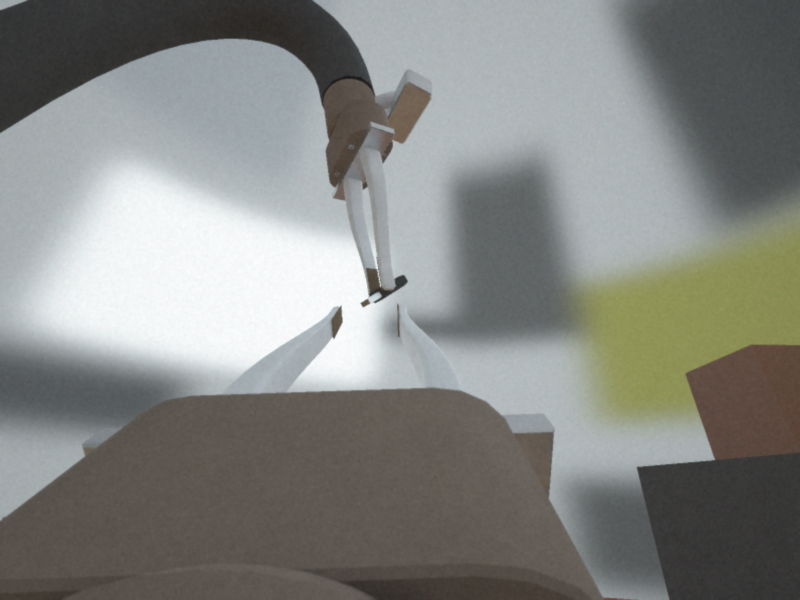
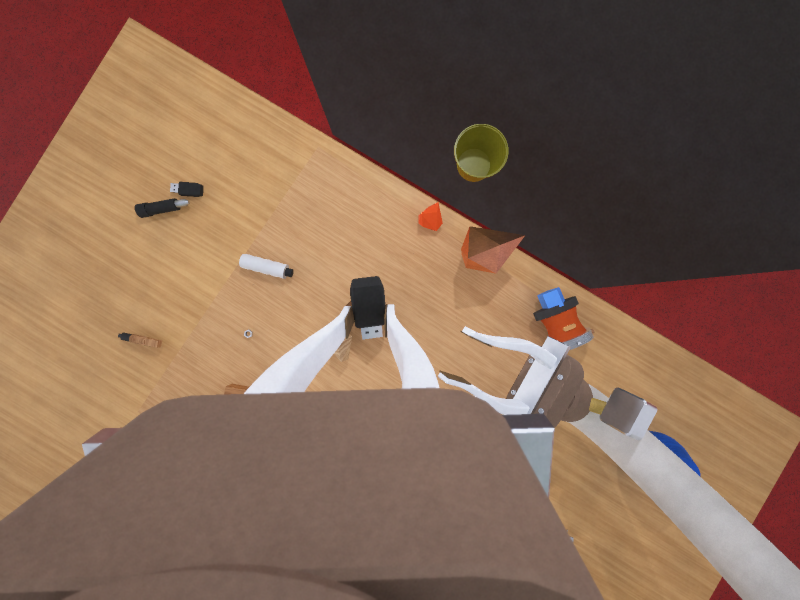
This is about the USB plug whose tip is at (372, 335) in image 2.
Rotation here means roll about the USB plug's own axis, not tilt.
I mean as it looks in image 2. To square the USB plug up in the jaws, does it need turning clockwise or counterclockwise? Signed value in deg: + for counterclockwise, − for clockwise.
-8
